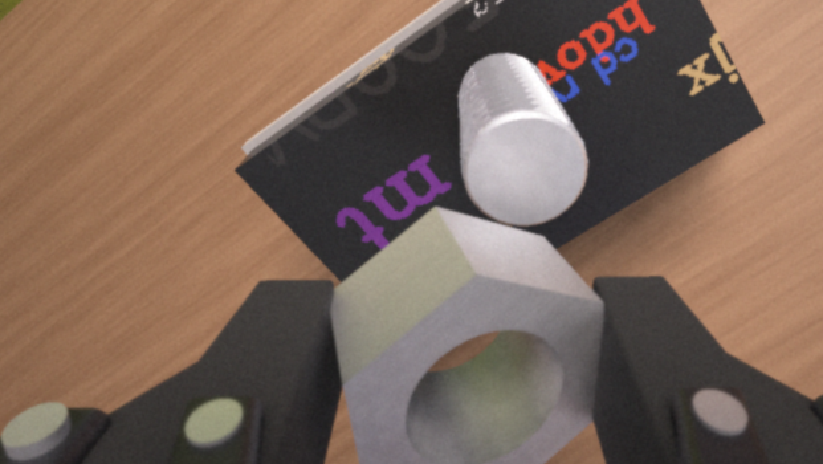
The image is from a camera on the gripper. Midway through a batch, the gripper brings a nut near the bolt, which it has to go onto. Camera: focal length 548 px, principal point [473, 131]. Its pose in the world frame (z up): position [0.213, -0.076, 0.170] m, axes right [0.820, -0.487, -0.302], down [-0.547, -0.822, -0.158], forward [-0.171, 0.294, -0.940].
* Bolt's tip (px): [526, 172]
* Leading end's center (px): [447, 314]
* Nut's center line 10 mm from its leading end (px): [469, 361]
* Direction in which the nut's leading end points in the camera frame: [-0.33, -0.32, 0.89]
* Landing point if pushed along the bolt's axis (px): [447, 278]
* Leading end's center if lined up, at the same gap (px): [534, 200]
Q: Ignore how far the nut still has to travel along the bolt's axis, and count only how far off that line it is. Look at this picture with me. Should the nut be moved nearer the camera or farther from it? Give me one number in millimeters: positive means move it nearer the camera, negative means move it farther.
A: +17.4 mm
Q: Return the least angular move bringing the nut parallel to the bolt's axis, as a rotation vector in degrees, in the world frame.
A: [-9, -12, -8]
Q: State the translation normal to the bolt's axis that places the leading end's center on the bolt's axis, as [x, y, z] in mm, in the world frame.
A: [20.9, 6.8, 4.9]
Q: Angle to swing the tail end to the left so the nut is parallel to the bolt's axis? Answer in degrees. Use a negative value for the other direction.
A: 17
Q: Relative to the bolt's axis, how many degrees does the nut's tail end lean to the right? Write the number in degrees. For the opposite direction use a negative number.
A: 17
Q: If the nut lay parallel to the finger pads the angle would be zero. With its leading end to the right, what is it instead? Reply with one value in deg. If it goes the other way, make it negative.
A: -17
